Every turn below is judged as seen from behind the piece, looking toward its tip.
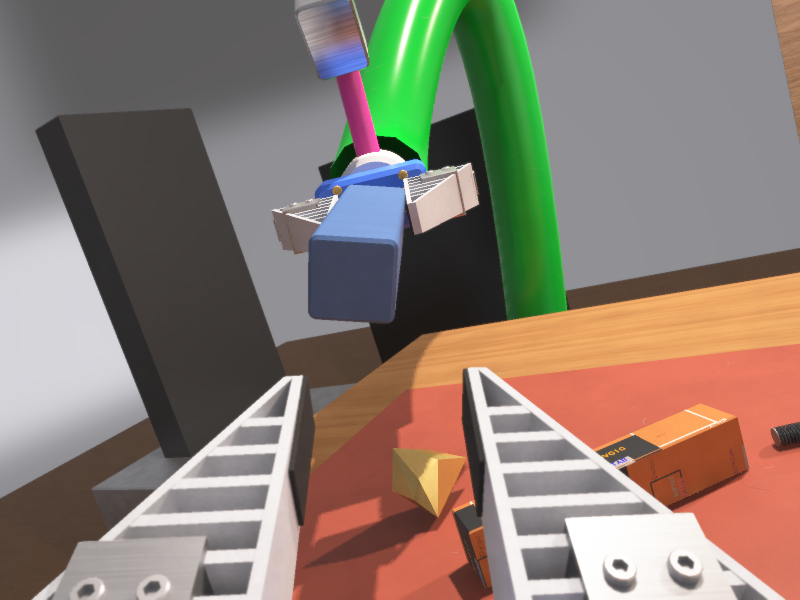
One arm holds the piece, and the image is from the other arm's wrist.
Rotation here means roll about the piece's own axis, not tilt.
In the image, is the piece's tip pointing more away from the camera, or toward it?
Toward

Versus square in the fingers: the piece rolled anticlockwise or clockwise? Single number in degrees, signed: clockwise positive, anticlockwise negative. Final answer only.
-16

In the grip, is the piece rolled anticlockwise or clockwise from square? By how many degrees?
Anticlockwise, 16°
